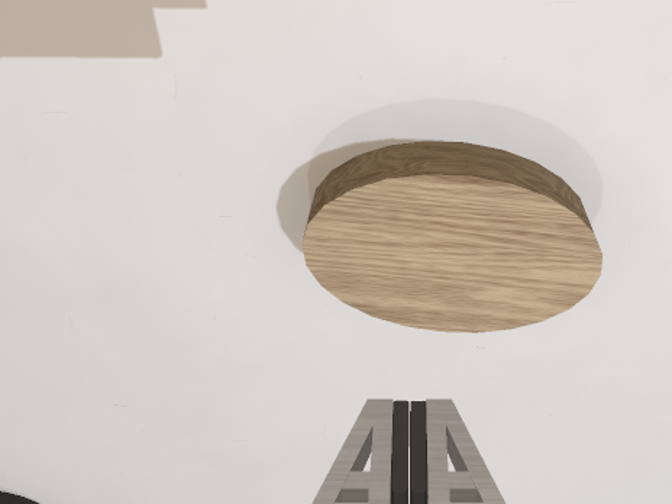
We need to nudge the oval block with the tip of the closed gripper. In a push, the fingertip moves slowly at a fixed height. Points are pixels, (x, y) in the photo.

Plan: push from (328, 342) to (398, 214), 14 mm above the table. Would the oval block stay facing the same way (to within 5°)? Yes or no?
No
